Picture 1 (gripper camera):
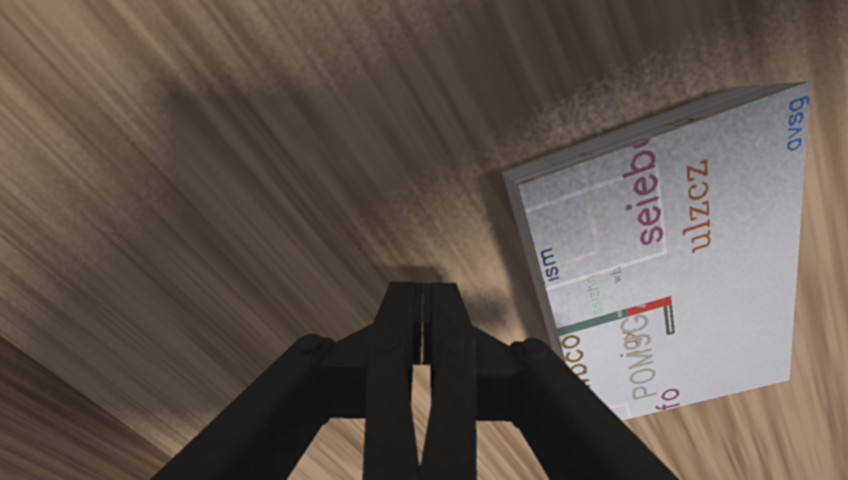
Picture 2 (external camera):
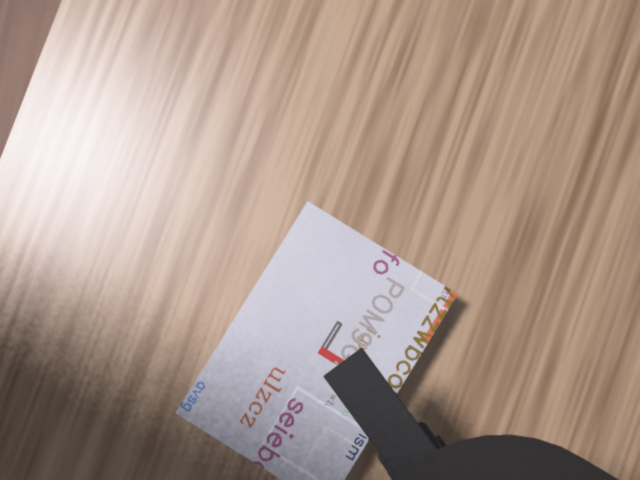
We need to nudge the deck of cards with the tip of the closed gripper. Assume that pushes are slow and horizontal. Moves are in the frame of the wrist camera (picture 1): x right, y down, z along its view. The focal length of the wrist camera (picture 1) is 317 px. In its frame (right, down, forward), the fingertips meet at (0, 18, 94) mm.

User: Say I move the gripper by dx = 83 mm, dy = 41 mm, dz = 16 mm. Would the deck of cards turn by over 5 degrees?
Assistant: Yes.

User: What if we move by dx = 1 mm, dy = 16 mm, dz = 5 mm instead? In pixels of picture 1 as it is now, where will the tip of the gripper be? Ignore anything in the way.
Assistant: (427, 351)

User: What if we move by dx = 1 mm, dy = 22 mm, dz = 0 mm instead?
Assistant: (426, 376)

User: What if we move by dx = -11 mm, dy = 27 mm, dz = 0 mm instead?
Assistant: (384, 393)
